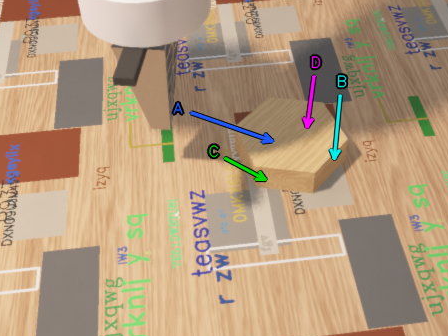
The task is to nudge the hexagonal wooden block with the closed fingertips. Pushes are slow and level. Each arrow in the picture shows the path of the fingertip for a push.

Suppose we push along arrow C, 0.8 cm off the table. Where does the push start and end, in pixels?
From (225, 158) to (265, 179)

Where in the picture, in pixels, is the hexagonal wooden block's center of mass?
(289, 143)

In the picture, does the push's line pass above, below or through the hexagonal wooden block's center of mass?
Below it

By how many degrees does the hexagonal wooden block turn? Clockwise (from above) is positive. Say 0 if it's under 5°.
-22
